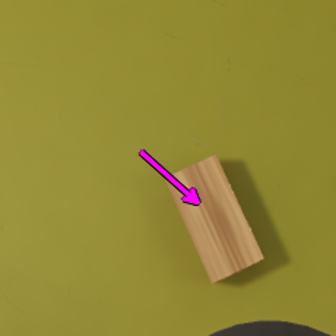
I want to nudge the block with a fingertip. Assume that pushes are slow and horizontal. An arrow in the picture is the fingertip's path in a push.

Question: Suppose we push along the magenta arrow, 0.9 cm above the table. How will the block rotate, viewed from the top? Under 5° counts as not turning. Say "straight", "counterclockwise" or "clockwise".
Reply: straight
